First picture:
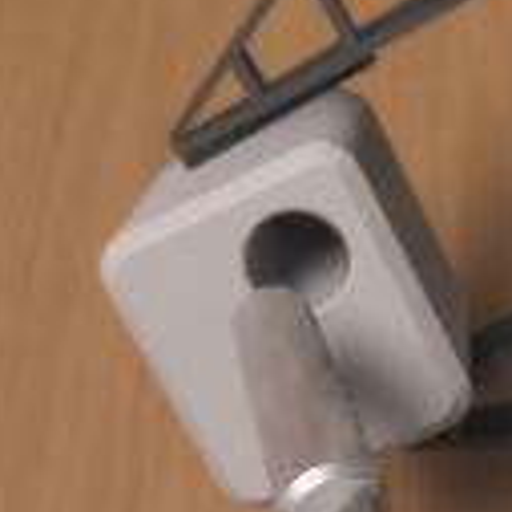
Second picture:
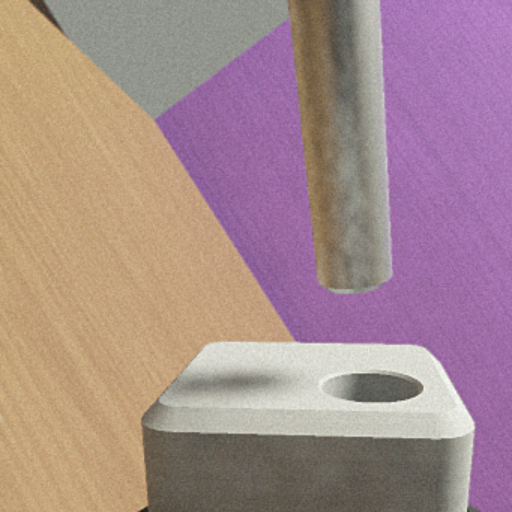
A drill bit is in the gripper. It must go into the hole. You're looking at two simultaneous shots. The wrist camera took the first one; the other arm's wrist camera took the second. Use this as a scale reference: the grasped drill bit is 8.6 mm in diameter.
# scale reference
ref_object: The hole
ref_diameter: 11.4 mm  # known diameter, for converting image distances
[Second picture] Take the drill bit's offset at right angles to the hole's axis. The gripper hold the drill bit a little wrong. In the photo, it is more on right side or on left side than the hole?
Left side
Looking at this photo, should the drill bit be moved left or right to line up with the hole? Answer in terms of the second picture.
It should be moved right.
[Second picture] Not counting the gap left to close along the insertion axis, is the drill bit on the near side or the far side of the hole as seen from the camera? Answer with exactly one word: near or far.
far
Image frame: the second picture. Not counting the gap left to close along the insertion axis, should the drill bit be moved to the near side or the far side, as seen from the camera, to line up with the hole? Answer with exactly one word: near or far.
near
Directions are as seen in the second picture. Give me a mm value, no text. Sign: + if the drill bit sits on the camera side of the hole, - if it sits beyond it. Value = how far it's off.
-2.6
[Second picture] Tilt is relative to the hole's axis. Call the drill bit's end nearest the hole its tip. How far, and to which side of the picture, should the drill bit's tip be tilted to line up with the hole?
5° to the left
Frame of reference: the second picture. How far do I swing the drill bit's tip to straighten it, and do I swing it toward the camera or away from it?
11°, toward the camera
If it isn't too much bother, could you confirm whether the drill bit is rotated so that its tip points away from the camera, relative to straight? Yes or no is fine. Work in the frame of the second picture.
Yes
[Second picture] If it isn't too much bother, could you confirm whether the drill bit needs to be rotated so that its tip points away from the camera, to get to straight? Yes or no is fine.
No
